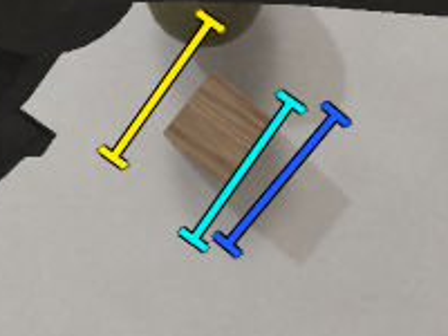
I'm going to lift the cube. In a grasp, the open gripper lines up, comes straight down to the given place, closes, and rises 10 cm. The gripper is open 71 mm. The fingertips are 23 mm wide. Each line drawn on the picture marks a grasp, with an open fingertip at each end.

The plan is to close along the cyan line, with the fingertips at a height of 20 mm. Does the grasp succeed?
Yes
